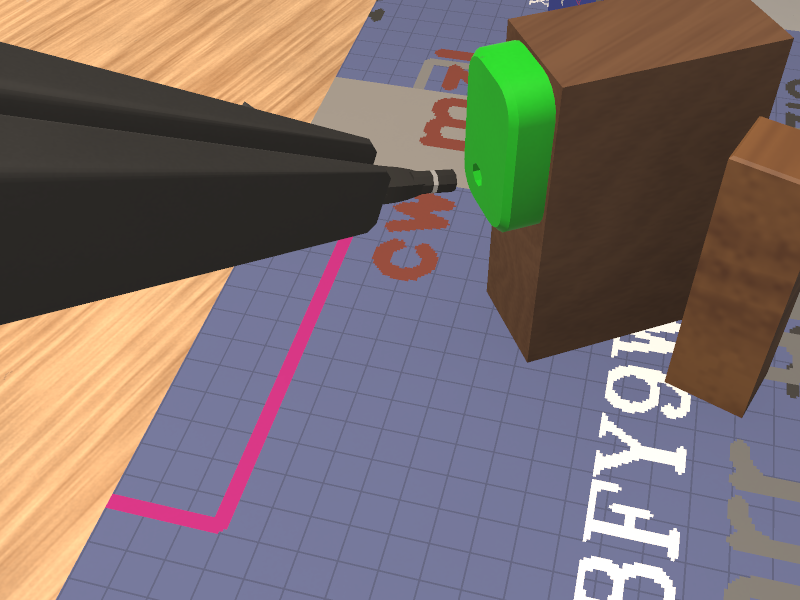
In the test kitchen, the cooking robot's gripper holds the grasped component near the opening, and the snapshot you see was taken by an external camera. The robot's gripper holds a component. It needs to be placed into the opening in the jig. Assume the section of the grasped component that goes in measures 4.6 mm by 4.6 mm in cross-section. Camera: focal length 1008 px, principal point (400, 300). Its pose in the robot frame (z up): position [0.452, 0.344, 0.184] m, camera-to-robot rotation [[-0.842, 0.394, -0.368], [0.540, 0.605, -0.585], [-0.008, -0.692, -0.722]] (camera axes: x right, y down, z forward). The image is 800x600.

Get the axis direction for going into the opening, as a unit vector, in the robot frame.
[-0.97, 0.23, 0.00]

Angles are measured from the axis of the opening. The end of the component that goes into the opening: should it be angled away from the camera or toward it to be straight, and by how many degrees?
Toward the camera, 8.0°

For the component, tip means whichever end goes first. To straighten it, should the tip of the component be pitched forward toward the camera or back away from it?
The tip should be pitched forward toward the camera.

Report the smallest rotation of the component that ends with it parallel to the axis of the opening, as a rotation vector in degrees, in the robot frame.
[3, 11, 0]

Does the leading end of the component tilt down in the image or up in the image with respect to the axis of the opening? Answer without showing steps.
Down

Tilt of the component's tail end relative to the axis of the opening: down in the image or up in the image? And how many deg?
Up, 8.5°

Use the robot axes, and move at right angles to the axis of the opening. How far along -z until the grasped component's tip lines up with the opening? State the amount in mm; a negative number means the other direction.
-0.1
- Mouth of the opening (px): (477, 174)
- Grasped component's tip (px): (452, 180)
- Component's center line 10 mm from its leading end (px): (408, 183)
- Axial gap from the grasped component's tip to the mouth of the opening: 5.6 mm
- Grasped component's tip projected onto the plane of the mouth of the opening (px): (477, 174)
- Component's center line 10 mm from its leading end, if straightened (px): (407, 190)
